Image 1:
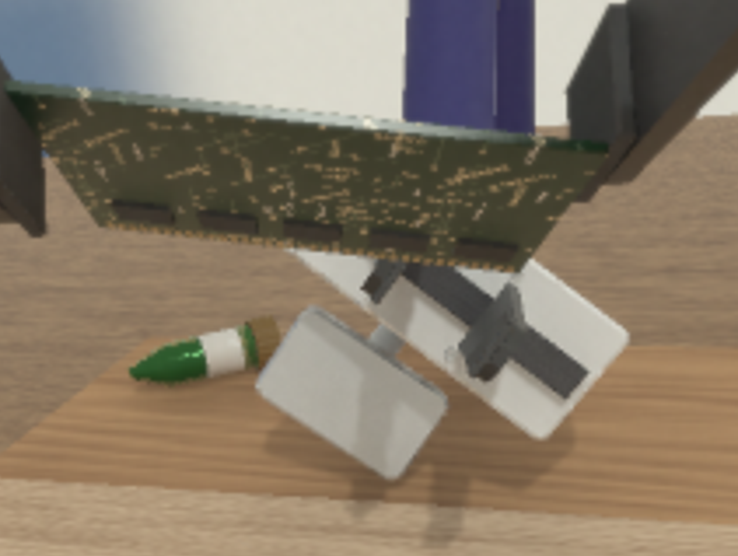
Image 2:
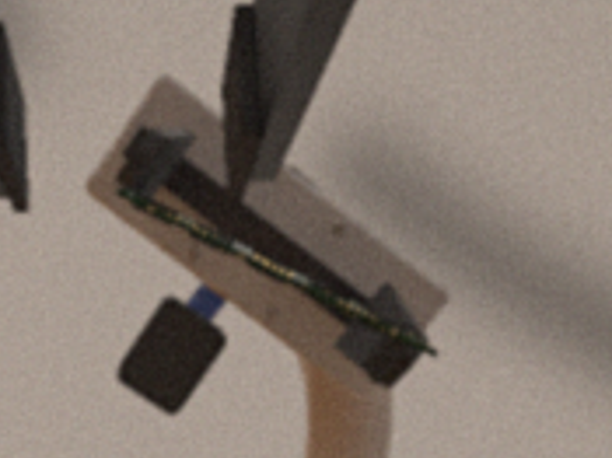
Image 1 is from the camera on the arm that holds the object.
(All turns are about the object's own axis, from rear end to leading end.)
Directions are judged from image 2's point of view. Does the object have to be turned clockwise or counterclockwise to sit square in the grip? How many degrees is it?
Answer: 10° clockwise
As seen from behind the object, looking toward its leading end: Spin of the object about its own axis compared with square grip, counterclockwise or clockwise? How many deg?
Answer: 10° clockwise
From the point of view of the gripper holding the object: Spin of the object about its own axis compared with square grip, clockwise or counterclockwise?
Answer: clockwise
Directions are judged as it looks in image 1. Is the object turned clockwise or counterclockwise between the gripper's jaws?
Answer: clockwise
